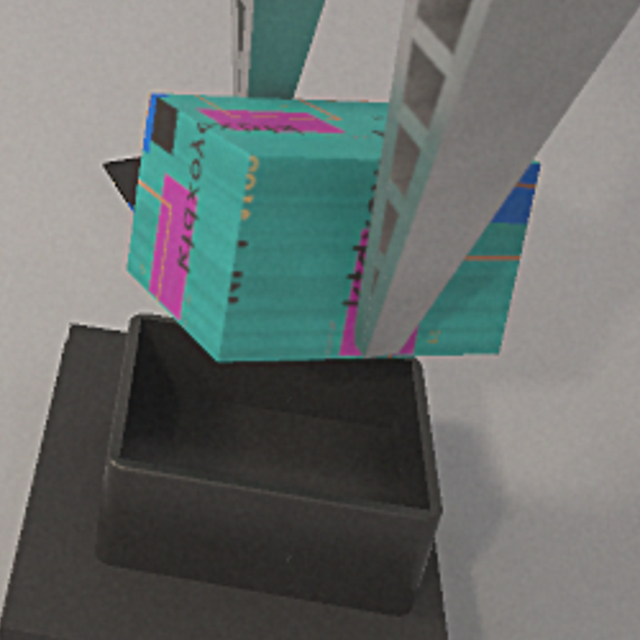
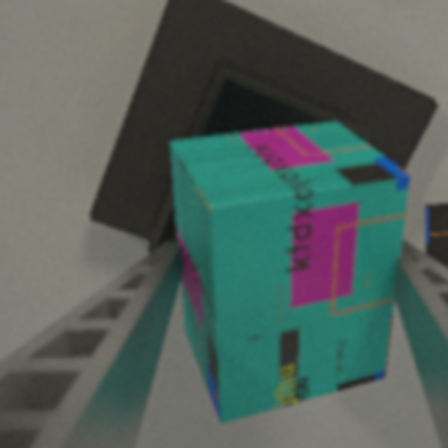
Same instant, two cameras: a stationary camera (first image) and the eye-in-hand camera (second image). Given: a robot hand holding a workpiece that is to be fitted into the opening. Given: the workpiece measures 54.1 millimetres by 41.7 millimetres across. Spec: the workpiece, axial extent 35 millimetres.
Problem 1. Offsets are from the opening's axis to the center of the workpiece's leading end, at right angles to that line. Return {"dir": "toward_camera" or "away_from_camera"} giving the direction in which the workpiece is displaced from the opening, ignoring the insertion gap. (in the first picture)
{"dir": "toward_camera"}
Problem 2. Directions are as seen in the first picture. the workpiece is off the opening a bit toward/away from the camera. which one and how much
toward, 1 mm
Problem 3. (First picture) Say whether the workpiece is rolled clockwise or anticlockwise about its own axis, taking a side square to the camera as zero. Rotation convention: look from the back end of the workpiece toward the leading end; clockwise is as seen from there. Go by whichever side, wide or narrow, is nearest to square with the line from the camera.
anticlockwise
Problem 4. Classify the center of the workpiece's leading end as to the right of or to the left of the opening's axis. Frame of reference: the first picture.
right
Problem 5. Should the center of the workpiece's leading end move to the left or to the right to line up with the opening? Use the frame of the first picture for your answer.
left
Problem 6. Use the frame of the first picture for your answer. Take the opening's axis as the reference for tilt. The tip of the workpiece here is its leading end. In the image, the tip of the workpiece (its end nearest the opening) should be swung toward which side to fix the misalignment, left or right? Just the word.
left
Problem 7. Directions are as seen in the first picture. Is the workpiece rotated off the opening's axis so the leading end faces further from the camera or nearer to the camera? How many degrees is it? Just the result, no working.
nearer, 15°
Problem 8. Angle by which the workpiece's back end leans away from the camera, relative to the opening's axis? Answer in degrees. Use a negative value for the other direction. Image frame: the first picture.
15
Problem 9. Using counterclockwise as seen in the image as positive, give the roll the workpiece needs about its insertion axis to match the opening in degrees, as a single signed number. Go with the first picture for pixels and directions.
-25
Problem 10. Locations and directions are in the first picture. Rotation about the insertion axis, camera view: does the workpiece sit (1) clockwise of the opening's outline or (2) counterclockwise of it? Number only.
2
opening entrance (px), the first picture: [274, 406]
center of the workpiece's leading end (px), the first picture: [304, 311]
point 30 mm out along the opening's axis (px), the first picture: [301, 280]
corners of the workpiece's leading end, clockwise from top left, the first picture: [126, 271], [373, 269], [499, 354], [217, 362]
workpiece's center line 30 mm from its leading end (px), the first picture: [332, 153]
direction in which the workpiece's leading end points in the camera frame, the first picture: [-0.10, 0.96, 0.27]
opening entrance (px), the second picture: [257, 195]
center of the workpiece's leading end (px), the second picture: [257, 230]
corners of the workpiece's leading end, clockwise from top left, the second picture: [169, 141], [336, 121], [326, 299], [184, 331]
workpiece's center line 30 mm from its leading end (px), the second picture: [302, 293]
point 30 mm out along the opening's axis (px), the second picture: [268, 235]
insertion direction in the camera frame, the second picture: [-0.13, -0.37, 0.92]
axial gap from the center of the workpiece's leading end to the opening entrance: 24 mm
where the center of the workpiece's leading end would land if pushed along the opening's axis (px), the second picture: [250, 198]
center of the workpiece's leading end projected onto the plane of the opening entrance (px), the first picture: [282, 413]
